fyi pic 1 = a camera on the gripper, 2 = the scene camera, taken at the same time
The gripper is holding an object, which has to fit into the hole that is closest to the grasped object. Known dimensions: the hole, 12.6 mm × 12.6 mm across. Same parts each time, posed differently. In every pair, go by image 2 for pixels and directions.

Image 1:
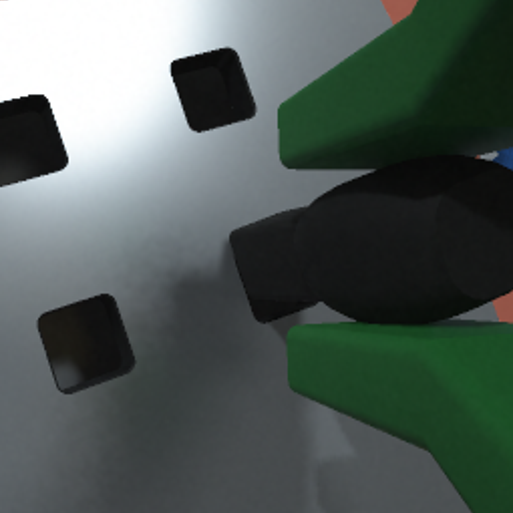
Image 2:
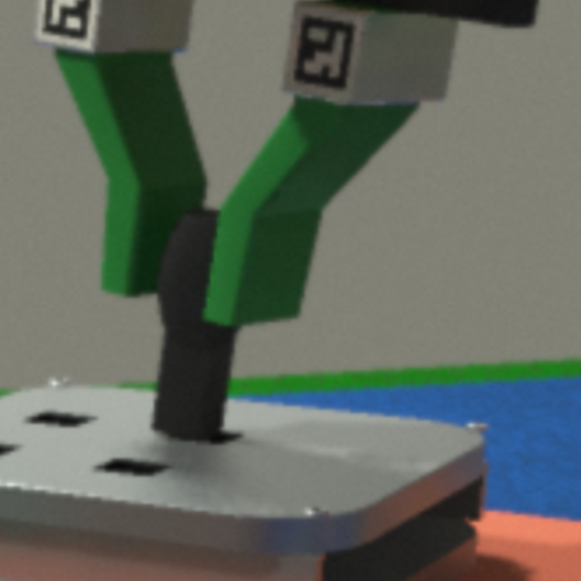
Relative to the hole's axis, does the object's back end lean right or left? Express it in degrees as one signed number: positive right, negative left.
5
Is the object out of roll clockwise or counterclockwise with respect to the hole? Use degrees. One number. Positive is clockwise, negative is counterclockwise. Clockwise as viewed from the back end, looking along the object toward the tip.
-3
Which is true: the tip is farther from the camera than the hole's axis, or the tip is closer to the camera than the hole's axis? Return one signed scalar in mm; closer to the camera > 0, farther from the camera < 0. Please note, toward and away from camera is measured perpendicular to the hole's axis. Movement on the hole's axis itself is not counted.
-0.8
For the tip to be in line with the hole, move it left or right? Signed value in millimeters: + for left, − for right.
-4.1
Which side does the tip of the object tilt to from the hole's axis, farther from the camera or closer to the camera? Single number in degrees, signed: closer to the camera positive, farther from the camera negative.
-2
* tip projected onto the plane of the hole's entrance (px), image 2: (186, 434)

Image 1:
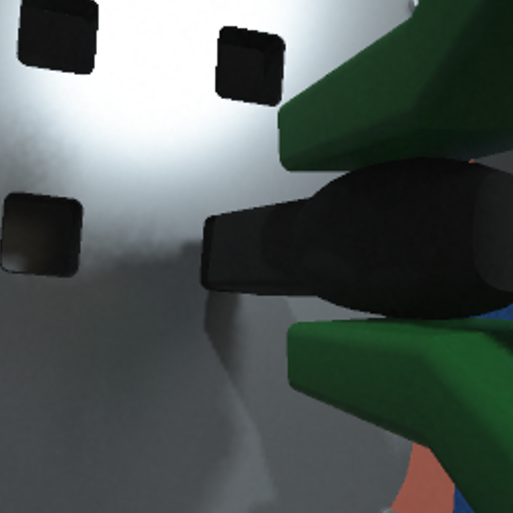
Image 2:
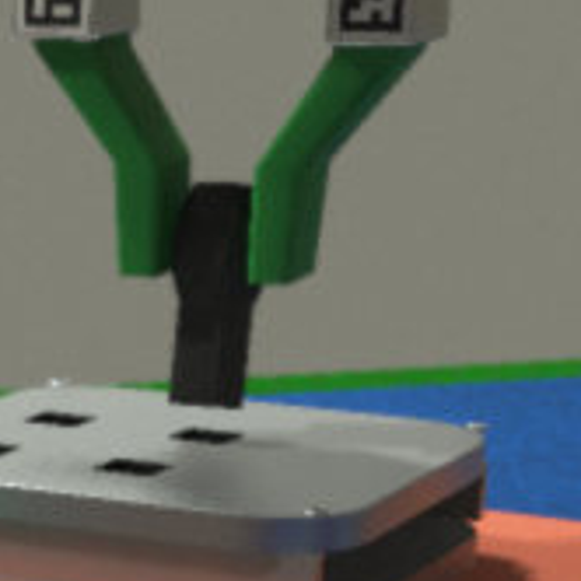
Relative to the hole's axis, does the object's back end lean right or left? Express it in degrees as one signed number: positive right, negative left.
3
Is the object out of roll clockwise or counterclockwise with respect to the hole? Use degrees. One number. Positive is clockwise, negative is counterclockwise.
4
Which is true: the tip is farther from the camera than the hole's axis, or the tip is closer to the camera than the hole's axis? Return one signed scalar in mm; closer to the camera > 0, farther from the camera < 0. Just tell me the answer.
2.7
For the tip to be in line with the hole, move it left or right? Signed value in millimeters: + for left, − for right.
-0.5
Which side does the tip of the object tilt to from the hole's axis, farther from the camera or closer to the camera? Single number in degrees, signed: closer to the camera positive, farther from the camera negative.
11
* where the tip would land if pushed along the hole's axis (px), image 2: (203, 438)

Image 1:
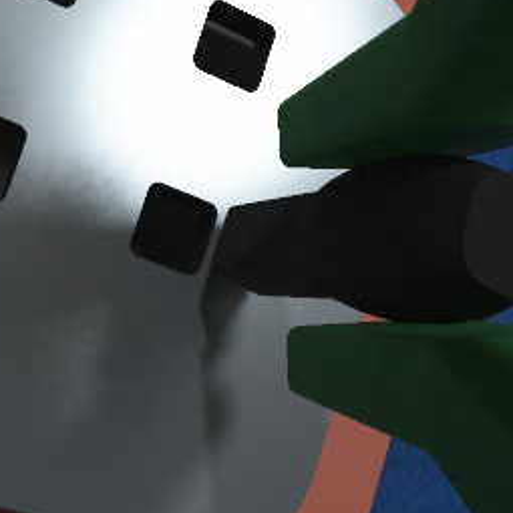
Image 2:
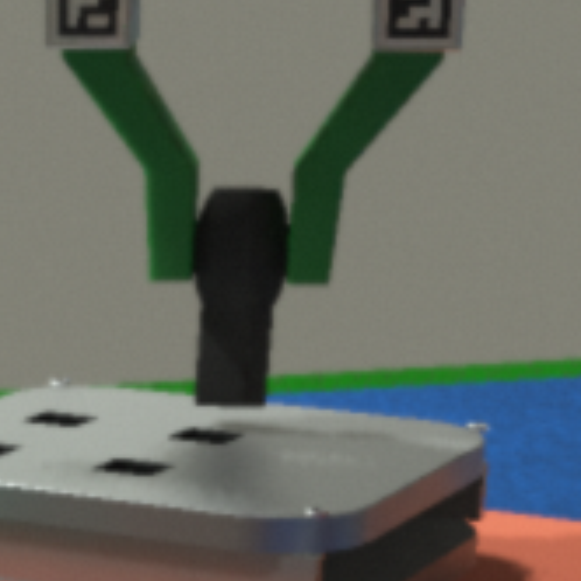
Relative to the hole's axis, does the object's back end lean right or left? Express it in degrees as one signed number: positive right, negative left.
1
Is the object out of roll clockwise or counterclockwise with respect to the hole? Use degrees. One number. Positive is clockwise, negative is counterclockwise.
1
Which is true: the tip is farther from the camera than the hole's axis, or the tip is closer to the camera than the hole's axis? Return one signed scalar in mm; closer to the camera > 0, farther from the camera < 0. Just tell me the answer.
-10.8
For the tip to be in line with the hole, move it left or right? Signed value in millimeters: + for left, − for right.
4.6
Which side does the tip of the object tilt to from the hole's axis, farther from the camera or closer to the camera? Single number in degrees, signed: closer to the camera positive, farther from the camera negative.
8
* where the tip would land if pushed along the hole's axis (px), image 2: (228, 426)

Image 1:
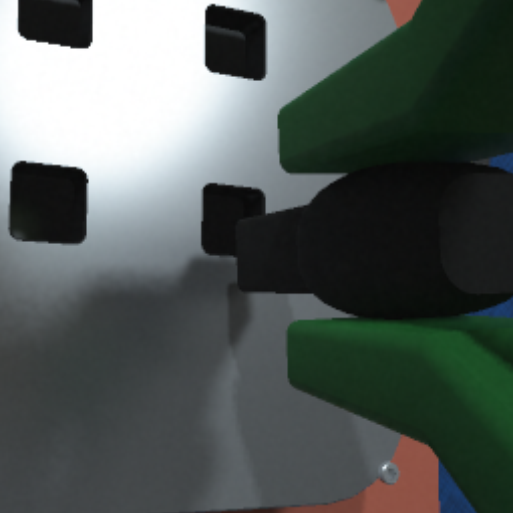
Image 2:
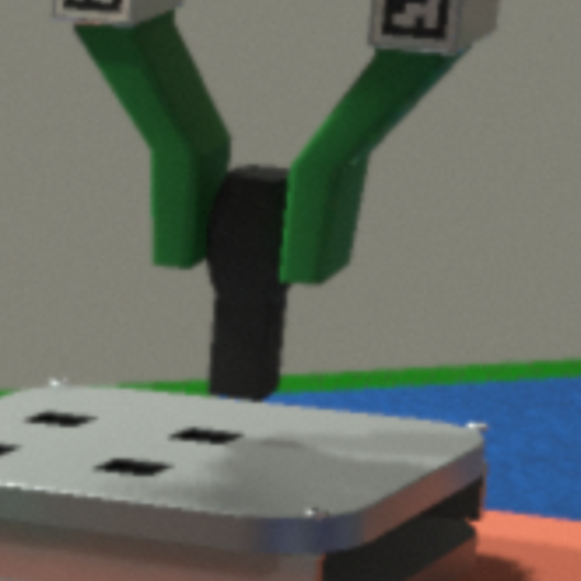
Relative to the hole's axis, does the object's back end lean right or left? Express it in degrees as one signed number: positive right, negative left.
2
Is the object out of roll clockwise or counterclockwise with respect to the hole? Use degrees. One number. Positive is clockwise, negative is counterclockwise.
-5
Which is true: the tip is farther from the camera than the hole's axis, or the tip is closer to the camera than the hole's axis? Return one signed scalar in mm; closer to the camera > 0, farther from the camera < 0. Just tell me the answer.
2.2
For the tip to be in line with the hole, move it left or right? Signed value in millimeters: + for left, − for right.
7.1
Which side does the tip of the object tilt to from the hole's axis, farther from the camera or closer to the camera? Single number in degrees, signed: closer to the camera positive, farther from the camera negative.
-6
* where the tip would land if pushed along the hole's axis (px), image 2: (240, 438)
